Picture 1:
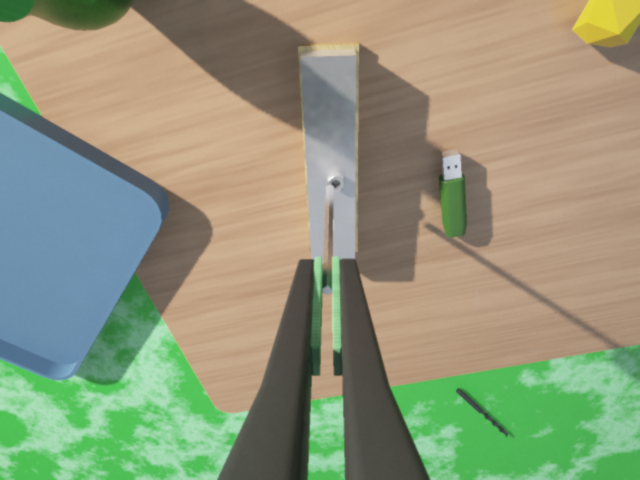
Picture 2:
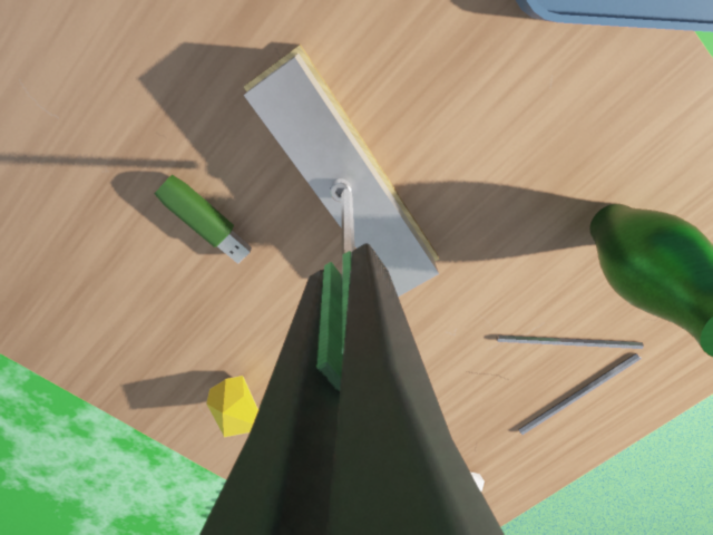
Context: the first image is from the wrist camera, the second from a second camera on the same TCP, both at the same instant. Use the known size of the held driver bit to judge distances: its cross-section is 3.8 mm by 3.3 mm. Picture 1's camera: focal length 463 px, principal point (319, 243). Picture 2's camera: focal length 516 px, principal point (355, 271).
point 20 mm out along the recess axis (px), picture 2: (340, 212)
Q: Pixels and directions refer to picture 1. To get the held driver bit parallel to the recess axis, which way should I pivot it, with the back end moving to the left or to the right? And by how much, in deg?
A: 0°
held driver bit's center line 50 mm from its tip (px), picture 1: (328, 248)
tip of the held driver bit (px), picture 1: (329, 188)
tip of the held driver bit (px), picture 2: (346, 193)
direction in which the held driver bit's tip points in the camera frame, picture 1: [0.03, -0.53, 0.85]
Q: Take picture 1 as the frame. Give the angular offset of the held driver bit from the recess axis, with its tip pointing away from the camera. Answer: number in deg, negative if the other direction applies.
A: 0
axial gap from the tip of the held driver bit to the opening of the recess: 4 mm
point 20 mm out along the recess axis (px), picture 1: (336, 204)
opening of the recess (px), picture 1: (335, 184)
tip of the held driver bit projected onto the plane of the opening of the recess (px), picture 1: (329, 184)
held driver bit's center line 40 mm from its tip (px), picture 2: (347, 238)
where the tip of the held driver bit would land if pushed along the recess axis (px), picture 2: (346, 189)
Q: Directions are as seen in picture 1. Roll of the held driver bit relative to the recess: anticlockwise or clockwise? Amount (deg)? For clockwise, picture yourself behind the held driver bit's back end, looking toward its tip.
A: 0°
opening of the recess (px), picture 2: (340, 192)
